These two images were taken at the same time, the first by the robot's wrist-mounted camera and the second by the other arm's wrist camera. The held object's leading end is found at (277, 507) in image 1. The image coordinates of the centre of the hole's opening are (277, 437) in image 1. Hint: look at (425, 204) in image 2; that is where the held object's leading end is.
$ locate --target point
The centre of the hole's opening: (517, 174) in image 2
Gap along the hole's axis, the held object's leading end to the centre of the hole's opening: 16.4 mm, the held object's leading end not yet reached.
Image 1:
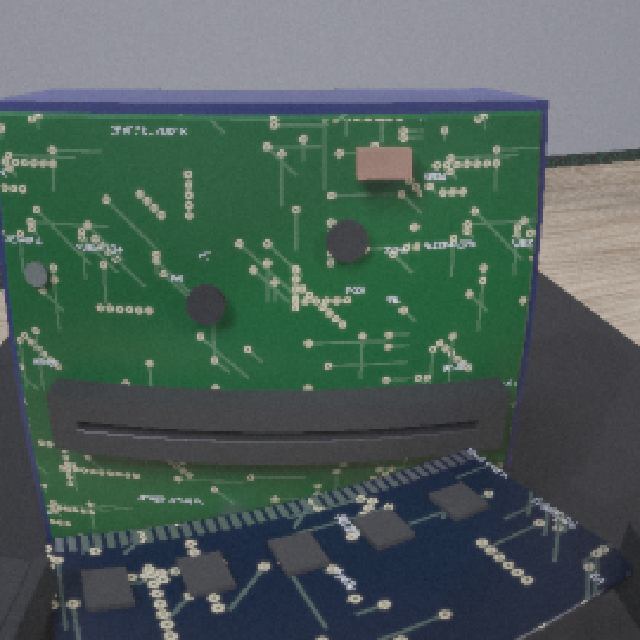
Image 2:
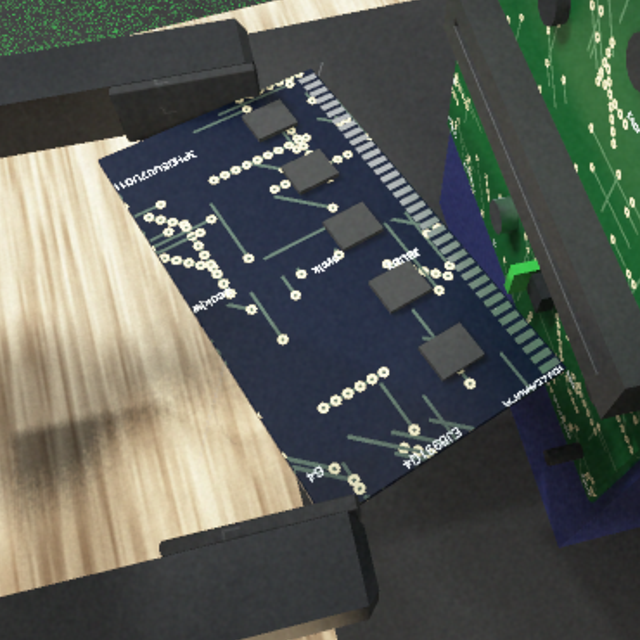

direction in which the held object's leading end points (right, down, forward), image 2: [0.83, -0.46, 0.33]
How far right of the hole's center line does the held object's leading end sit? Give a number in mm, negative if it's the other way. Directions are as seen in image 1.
0
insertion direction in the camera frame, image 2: [0.97, -0.21, 0.12]
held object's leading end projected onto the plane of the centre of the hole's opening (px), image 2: (513, 186)
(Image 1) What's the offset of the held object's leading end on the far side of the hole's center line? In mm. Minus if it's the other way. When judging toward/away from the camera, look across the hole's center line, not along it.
4
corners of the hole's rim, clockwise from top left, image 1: (82, 422), (473, 421), (471, 430), (83, 431)
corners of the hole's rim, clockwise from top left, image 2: (456, 22), (597, 361), (593, 367), (455, 30)
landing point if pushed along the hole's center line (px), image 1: (277, 452)
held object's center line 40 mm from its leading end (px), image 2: (223, 309)
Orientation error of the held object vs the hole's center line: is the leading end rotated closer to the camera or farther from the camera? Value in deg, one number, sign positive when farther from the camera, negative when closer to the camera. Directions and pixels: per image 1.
4
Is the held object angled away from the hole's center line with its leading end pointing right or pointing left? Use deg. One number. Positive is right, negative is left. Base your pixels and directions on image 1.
-20
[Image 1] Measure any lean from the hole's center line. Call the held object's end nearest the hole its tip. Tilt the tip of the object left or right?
Right
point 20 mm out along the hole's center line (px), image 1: (278, 504)
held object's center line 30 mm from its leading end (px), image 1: (357, 622)
